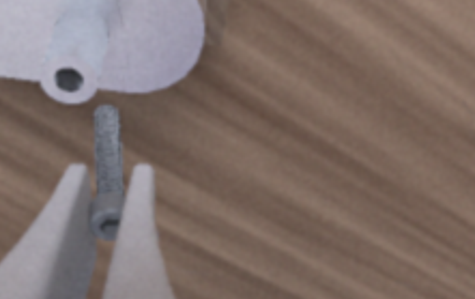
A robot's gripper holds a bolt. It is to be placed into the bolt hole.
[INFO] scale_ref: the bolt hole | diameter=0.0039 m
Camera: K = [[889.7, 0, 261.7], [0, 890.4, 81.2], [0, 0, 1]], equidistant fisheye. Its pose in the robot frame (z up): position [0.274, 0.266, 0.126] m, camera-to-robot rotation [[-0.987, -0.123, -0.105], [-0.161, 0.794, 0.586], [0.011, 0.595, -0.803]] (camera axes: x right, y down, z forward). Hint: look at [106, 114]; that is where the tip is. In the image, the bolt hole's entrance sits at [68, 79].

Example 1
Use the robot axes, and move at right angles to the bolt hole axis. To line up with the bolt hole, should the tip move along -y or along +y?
+y

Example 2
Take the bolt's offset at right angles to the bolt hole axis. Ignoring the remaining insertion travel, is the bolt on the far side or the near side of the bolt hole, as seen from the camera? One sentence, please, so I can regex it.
It is on the near side.

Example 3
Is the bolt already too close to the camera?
Yes

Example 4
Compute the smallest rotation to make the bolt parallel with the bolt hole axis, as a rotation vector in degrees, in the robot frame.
[-1, 9, 0]

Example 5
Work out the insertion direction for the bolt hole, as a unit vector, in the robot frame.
[0.00, 0.00, -1.00]

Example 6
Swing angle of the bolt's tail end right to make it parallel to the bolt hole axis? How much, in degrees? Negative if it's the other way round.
-8.6

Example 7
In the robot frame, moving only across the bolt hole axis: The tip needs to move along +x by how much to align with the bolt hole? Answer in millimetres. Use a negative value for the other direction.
5.8
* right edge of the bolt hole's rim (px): [83, 83]
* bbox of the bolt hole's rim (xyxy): [53, 67, 83, 92]
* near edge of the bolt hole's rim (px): [71, 67]
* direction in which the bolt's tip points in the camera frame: [-0.17, -0.59, 0.79]
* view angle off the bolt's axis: 38.5 degrees
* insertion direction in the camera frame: [-0.01, -0.60, 0.80]
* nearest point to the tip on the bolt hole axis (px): [57, 122]
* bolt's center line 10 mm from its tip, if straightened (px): [95, 172]
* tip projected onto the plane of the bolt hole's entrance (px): [115, 71]
